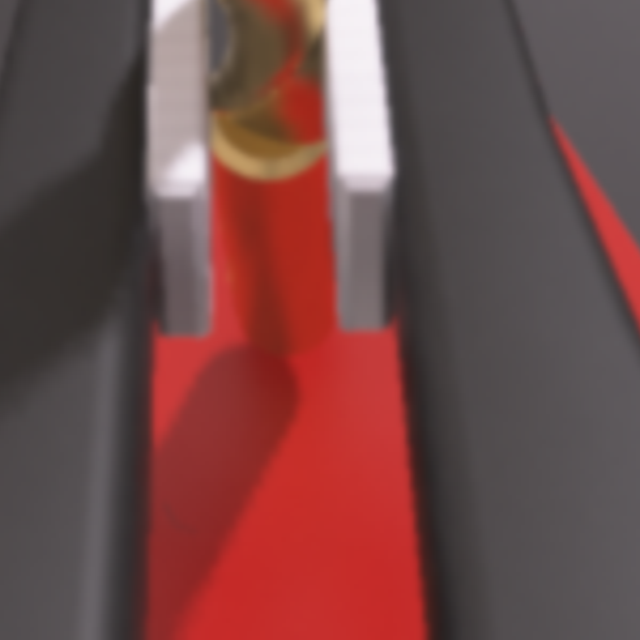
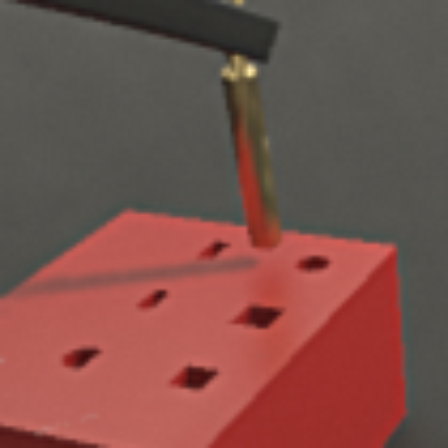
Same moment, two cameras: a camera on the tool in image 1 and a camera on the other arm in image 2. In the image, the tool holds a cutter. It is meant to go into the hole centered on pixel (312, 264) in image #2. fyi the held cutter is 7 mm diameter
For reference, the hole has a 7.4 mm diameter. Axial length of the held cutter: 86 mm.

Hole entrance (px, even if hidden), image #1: [404, 238]
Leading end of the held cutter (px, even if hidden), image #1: [287, 304]
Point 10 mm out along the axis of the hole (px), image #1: [407, 186]
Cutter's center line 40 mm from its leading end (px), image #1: [267, 97]
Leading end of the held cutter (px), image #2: [267, 244]
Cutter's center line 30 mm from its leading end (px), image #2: [245, 109]
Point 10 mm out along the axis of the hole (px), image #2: [308, 220]
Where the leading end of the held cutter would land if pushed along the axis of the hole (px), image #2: [269, 260]
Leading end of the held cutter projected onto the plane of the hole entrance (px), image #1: [288, 322]
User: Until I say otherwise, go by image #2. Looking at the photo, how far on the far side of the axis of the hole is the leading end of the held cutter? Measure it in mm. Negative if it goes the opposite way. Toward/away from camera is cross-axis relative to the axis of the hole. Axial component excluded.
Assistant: 3.8
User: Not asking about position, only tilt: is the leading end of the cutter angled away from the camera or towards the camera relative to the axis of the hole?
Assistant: Away
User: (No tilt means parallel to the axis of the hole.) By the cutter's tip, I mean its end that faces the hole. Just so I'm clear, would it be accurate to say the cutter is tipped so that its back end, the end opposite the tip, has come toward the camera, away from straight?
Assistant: Yes
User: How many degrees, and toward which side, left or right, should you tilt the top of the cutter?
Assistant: 2 degrees, right
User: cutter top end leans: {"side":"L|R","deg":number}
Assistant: {"side":"L","deg":2}
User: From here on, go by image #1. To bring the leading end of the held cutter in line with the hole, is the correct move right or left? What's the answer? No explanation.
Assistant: Right
